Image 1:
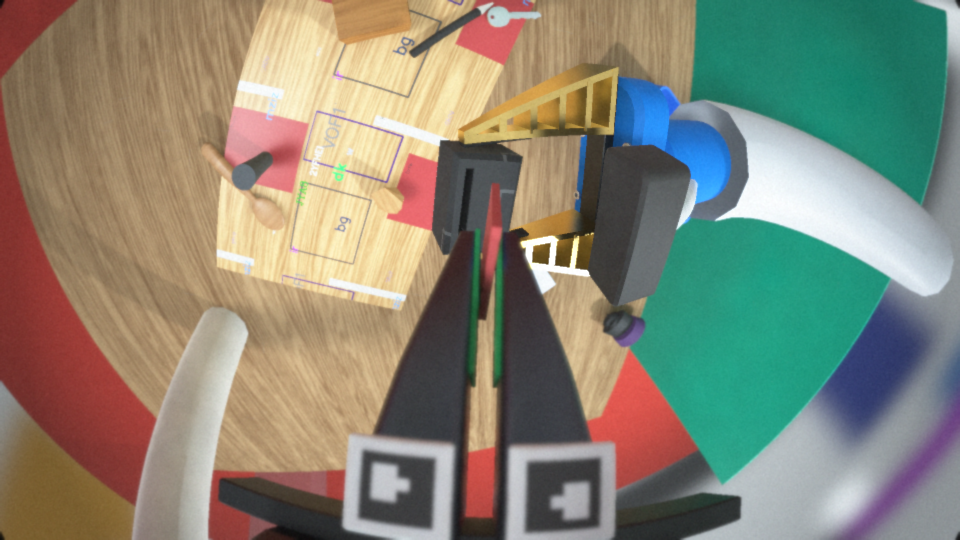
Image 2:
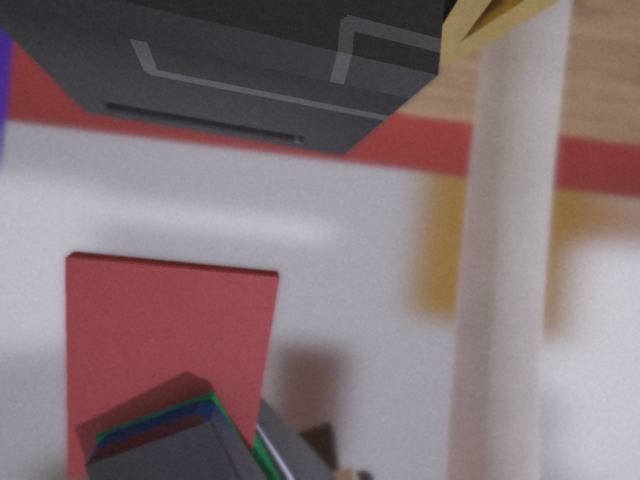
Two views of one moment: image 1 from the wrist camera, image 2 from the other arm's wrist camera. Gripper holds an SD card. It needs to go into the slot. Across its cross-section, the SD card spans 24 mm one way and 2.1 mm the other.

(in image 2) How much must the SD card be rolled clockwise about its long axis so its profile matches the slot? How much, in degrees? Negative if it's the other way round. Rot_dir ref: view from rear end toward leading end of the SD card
1

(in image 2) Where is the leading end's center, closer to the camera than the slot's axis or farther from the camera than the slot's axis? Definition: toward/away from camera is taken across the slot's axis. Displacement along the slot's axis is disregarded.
Closer

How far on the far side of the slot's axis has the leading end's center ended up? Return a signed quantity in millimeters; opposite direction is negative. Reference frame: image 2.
-2.0

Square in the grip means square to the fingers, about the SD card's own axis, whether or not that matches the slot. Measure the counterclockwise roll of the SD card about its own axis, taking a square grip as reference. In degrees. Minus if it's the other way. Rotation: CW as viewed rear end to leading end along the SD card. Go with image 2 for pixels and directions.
-6

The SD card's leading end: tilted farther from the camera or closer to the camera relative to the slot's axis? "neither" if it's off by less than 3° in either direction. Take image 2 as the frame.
Closer

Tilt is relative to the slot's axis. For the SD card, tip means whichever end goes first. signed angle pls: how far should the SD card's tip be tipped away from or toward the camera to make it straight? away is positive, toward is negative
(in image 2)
+20°
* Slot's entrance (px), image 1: x=465, y=203
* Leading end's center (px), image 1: x=490, y=221
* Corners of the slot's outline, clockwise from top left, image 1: x=466, y=168, x=474, y=168, x=465, y=234, x=458, y=235
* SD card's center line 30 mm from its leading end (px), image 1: x=488, y=273
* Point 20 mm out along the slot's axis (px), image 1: x=484, y=227
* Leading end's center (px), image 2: x=180, y=263
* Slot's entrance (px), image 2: x=208, y=124
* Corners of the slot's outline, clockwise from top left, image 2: x=100, y=101, x=303, y=137, x=299, y=143, x=107, y=110
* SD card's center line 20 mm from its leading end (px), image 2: x=169, y=401
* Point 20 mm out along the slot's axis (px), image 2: x=190, y=279
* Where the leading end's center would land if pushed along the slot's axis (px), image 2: x=197, y=116
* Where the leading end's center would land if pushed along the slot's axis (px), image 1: x=472, y=199

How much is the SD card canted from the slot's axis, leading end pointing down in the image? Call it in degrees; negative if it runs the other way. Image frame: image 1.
3

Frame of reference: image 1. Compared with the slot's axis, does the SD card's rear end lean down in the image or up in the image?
Up
